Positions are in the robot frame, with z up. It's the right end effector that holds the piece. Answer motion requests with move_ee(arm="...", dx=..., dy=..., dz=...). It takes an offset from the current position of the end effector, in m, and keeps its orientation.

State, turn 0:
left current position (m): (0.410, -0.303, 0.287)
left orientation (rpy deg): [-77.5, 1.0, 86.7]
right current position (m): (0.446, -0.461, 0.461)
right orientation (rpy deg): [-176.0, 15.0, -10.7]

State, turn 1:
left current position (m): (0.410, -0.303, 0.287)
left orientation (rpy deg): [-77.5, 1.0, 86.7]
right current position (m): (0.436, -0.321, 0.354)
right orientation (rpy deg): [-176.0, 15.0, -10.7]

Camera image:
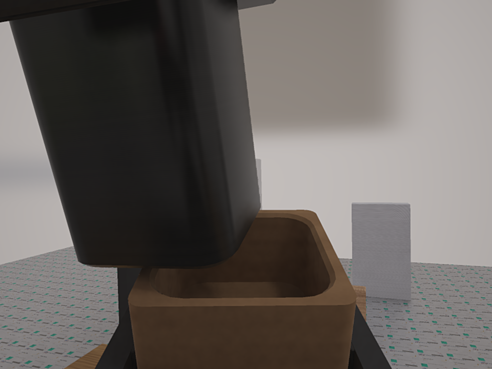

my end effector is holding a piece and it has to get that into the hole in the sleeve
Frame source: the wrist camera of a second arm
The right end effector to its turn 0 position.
move_ee(arm="right", dx=0.010, dy=-0.140, dz=0.107)
